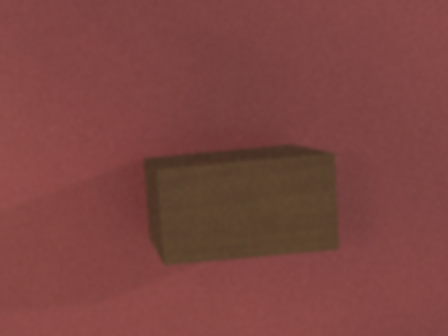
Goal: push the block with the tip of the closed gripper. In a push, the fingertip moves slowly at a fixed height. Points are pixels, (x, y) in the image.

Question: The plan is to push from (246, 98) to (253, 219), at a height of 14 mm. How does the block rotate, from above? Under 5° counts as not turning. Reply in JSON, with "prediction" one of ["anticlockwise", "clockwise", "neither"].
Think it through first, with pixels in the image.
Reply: In the image, it goes mostly down.
The center of mass is at (232, 200). Projected to the push's height, it's at (227, 196).
The push's line passes right of the center of mass.
Pushing down, right of the center of mass, turns it clockwise.
Answer: {"prediction": "clockwise"}
